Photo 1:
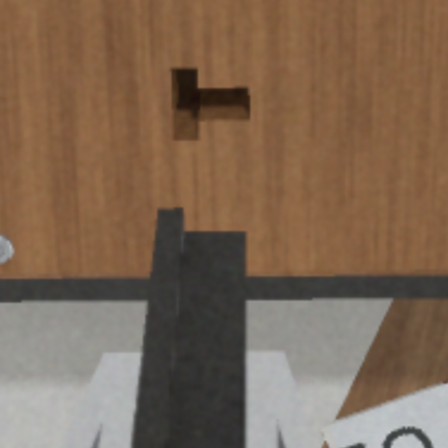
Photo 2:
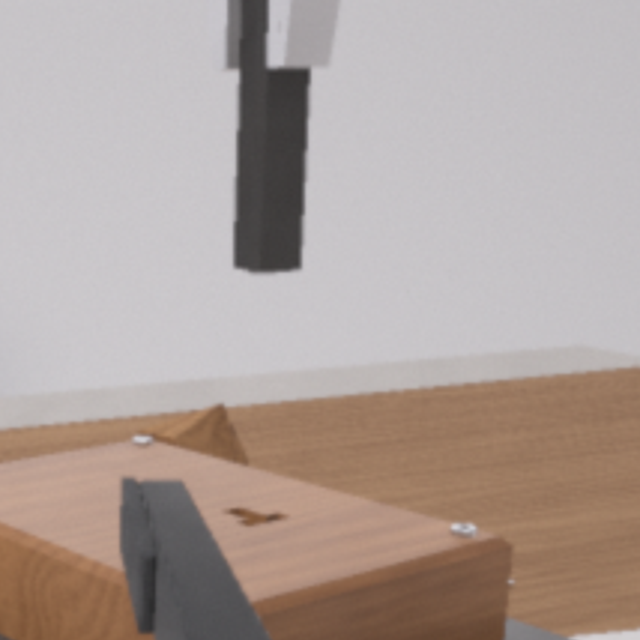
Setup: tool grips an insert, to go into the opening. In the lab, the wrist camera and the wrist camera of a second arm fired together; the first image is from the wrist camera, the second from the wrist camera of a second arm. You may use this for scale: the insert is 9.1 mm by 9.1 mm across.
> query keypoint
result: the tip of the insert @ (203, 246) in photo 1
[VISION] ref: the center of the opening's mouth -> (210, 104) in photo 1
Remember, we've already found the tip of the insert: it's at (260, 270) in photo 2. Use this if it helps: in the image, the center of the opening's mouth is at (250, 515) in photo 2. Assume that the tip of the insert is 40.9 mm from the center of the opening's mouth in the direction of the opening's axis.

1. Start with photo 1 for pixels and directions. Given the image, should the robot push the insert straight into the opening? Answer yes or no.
Yes. It's lined up and straight, so guide it straight in.

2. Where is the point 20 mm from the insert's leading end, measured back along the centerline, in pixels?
(198, 337)

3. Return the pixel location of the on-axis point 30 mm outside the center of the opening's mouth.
(205, 201)

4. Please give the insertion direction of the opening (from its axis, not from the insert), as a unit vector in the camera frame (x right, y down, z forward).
[0.03, -0.43, 0.90]

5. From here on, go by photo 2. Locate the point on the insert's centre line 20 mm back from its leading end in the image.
(265, 141)

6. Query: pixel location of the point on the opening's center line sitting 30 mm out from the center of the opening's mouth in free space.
(256, 338)

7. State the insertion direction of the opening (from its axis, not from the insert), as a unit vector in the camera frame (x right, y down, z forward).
[0.01, 0.96, 0.28]

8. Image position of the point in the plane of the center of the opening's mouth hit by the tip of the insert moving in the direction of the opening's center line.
(251, 515)

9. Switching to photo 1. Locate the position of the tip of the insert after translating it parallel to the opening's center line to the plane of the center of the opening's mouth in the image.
(210, 106)

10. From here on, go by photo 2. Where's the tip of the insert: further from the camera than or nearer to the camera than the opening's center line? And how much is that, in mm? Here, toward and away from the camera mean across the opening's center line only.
0.2 mm further
